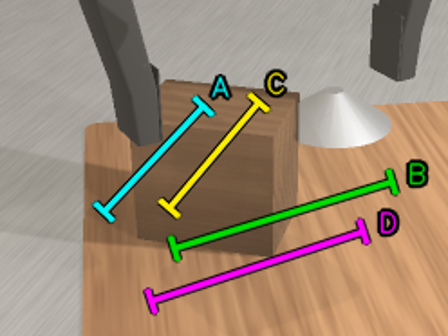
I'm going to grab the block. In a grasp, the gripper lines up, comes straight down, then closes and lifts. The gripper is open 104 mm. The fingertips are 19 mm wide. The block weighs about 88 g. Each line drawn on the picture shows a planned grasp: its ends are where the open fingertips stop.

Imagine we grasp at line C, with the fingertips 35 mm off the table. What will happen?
It's held firmly, and lifts cleanly.
